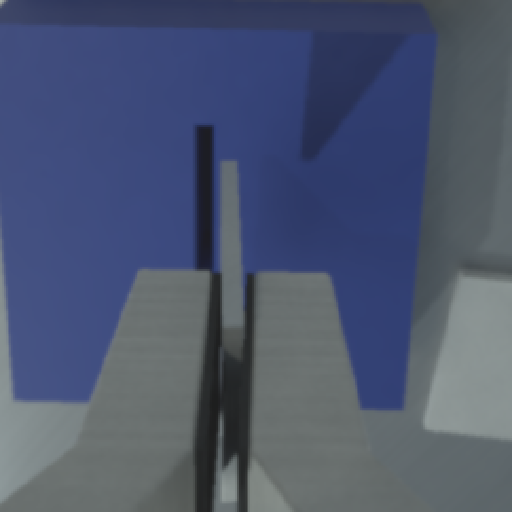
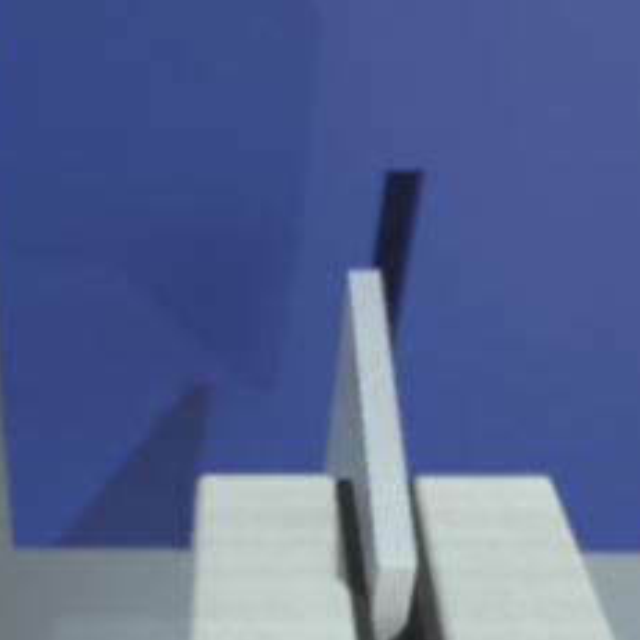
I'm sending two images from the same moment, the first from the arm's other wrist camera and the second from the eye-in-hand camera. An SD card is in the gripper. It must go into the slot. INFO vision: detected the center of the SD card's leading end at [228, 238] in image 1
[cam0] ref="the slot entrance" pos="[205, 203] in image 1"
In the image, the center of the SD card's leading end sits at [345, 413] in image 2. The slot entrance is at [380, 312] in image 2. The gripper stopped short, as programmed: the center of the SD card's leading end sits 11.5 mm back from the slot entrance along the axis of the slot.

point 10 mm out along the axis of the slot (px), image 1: [200, 239]
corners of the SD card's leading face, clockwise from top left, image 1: [220, 160], [237, 160], [235, 310], [220, 310]
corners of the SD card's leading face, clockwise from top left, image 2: [348, 269], [378, 270], [342, 536], [316, 535]
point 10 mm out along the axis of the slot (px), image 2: [395, 389]
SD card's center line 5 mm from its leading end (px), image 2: [348, 452]
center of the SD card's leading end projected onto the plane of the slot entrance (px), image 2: [332, 324]
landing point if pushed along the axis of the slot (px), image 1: [231, 197]

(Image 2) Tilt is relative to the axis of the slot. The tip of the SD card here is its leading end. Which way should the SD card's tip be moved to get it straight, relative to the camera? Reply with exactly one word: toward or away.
toward

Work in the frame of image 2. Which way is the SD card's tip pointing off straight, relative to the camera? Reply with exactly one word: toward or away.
away

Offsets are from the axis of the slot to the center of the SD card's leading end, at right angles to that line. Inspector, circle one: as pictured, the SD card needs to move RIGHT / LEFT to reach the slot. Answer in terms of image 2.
Right

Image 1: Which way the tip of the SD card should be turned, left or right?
It should be turned to the right.

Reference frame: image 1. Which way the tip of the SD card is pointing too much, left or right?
It points too much to the left.
